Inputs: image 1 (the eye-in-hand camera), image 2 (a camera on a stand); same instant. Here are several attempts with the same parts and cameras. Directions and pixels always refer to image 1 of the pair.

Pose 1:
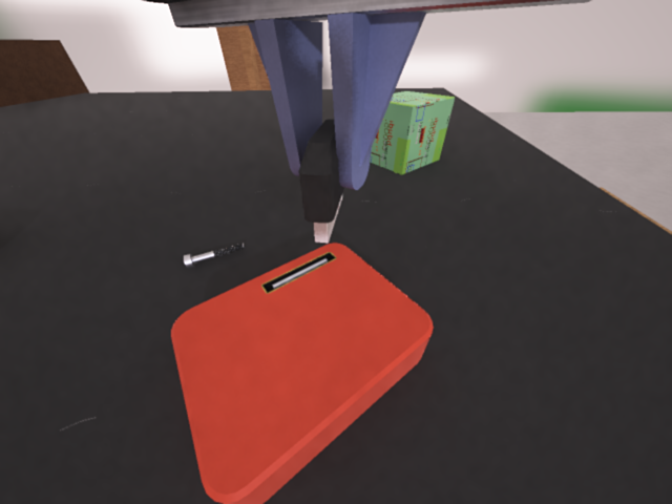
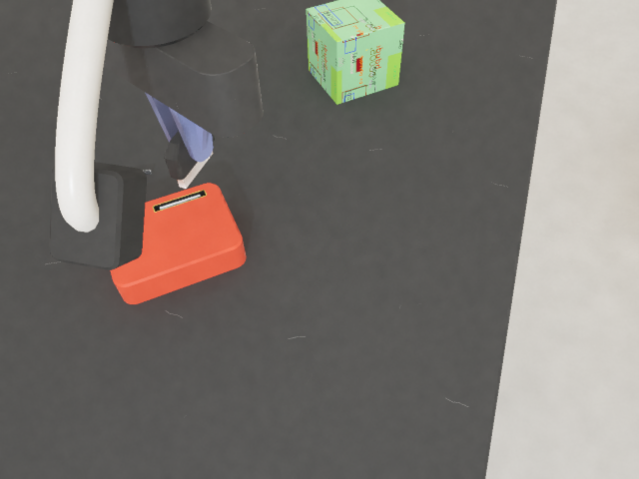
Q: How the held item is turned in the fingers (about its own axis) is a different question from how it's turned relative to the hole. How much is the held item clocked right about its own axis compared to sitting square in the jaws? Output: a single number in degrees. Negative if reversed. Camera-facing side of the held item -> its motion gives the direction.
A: 19
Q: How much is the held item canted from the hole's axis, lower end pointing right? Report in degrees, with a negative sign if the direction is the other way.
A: 0
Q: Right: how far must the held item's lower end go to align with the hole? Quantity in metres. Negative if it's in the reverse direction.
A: -0.015
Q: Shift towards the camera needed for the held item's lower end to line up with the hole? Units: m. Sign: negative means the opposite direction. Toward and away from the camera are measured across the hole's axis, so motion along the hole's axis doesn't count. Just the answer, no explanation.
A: 0.006
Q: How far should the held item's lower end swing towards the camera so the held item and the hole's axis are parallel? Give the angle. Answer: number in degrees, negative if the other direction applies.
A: 1
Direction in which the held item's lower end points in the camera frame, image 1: [0.02, 0.76, 0.65]

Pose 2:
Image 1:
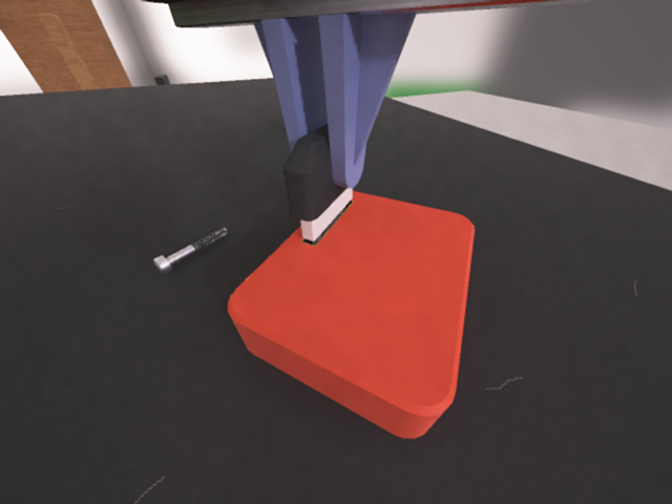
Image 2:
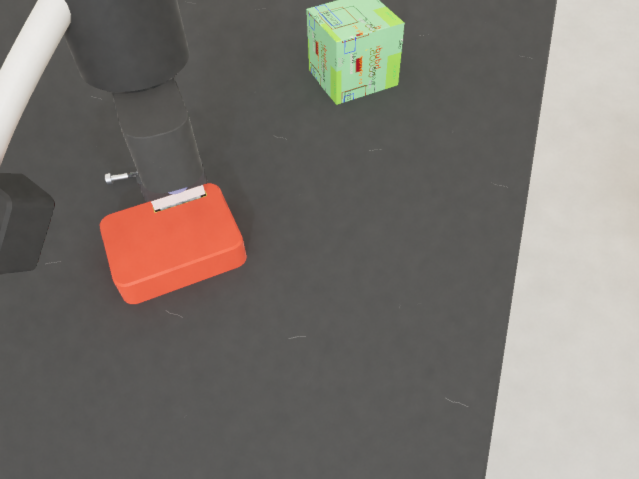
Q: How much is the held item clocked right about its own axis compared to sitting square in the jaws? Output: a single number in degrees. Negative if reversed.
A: 2
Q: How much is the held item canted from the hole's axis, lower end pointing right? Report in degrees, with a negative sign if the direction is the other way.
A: 0
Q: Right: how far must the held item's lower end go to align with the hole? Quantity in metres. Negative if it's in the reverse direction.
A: 0.000
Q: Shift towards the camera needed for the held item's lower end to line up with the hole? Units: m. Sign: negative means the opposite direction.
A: 0.000
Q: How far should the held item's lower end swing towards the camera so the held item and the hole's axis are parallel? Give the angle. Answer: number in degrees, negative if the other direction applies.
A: 0
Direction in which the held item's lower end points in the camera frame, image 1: [0.02, 0.76, 0.65]

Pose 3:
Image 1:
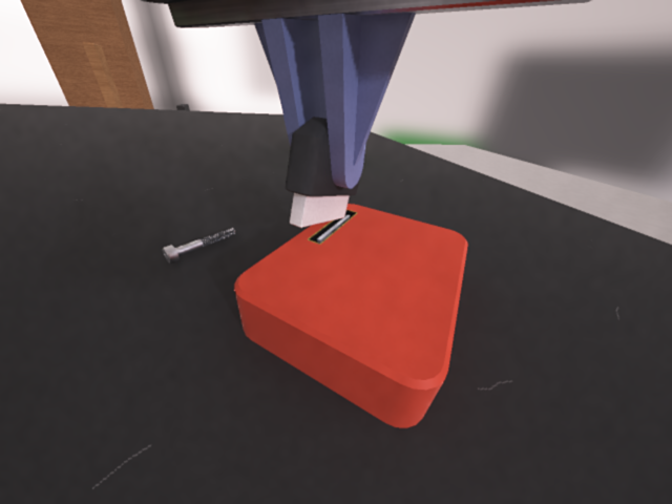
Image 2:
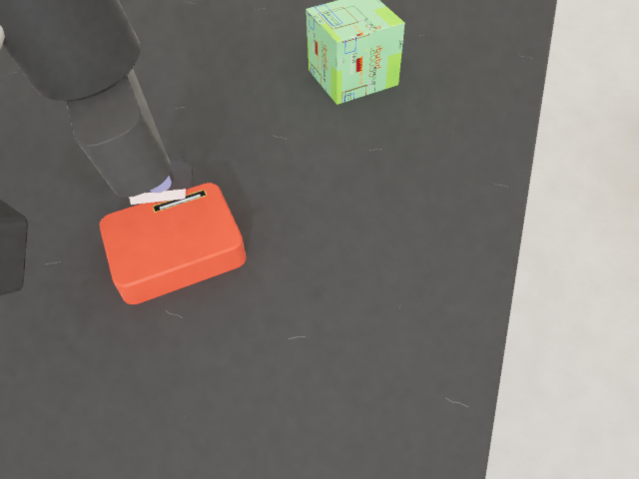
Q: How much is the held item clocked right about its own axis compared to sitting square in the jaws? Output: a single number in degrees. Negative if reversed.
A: 0
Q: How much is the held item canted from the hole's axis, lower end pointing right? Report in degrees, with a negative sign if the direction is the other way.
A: -8
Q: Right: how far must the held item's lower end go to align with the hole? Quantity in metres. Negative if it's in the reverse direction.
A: 0.006
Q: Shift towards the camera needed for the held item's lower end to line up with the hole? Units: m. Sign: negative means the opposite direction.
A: -0.011
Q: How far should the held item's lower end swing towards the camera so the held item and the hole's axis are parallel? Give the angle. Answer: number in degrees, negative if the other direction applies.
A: -14
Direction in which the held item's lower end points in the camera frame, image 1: [-0.20, 0.93, 0.31]

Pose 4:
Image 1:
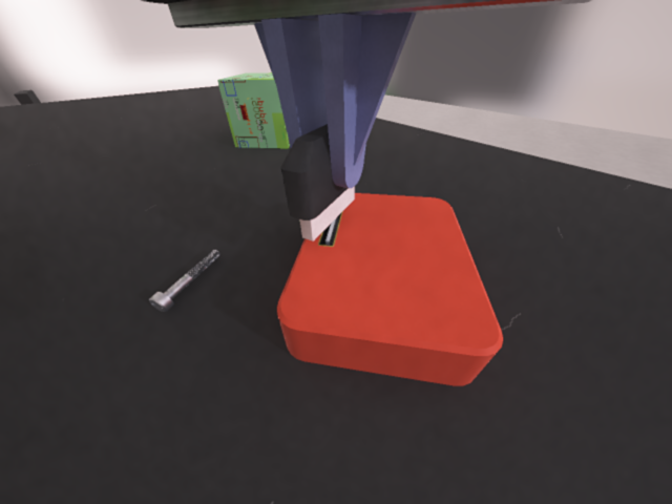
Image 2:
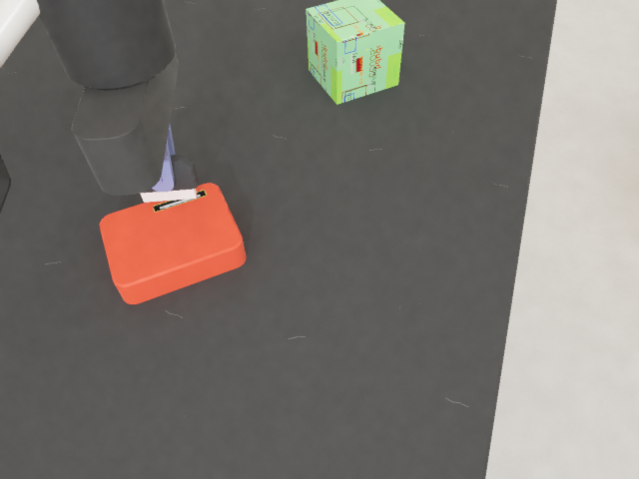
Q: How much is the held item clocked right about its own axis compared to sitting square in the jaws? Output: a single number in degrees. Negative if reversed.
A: 0
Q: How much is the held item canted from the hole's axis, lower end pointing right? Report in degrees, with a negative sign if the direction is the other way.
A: 1
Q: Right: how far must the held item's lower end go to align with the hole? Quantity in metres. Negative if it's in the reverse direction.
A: 0.001
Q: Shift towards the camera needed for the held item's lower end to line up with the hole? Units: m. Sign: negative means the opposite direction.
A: -0.005
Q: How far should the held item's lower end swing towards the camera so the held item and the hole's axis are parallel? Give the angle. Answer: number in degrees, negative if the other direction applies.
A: 0
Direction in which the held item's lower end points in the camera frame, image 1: [0.04, 0.77, 0.64]

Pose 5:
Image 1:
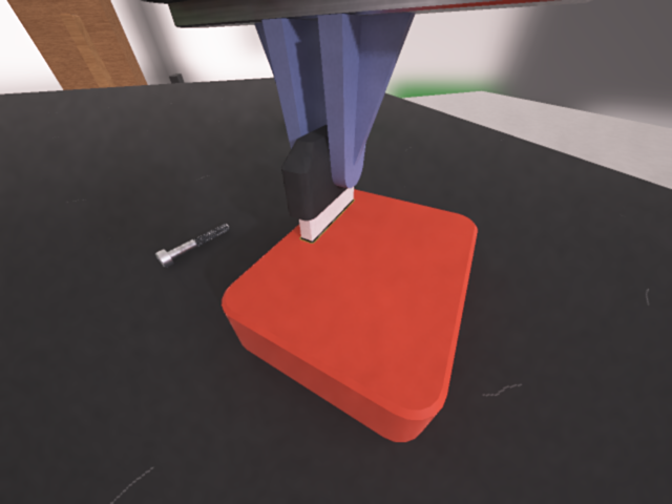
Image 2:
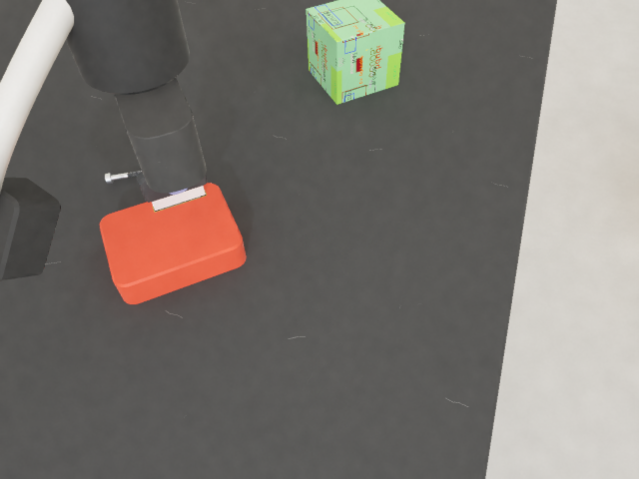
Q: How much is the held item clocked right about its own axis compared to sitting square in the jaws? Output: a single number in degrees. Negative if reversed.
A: 0
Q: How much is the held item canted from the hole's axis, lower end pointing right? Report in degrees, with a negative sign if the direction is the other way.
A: 0
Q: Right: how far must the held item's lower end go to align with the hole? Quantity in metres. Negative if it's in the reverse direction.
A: 0.000
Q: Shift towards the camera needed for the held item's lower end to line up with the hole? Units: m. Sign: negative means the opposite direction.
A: 0.000
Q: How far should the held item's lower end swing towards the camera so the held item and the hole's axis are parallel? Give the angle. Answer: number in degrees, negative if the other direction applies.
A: 0
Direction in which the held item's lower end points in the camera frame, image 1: [0.02, 0.76, 0.65]

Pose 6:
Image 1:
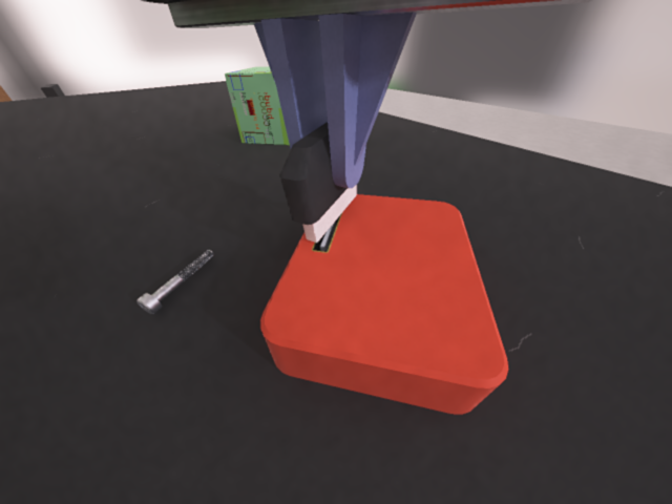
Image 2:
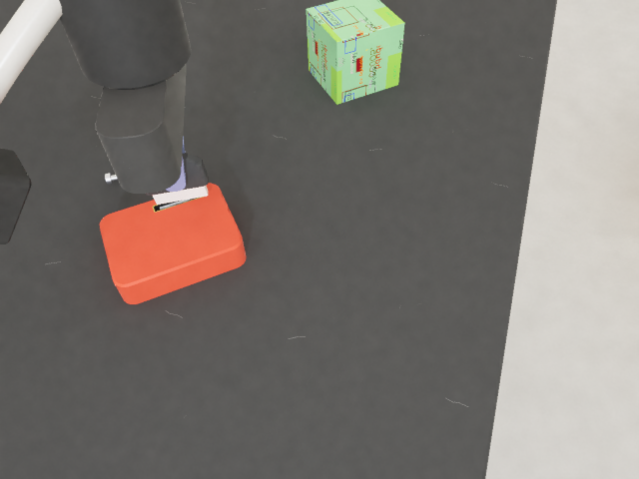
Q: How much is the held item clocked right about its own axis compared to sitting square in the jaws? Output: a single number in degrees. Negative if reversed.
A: 0
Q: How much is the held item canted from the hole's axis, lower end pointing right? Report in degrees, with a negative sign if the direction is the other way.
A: 5
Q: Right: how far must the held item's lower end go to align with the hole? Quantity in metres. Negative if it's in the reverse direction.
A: -0.001
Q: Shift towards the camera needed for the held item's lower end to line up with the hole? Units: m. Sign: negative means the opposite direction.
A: 0.002
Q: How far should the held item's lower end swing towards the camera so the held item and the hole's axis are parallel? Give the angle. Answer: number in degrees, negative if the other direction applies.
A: 3
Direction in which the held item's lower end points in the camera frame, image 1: [0.11, 0.72, 0.68]
